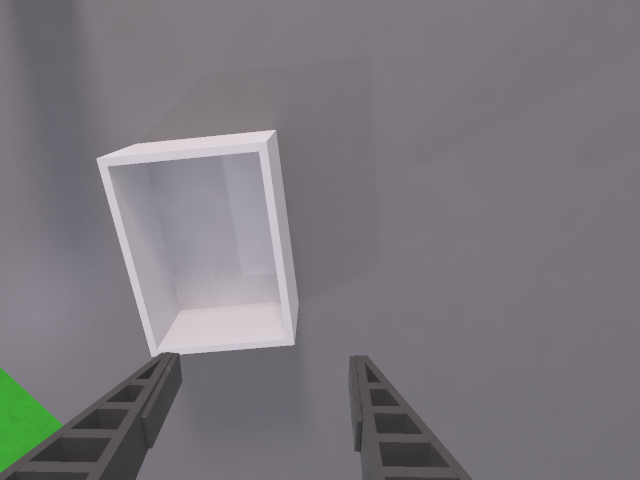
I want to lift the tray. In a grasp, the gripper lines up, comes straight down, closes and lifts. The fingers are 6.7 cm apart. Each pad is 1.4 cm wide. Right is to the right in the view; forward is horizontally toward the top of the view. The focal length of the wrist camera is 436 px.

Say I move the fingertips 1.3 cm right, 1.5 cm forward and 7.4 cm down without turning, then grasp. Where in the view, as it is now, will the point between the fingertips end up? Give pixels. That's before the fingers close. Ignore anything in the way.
(303, 261)

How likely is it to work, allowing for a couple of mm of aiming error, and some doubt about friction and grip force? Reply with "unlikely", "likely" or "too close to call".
likely
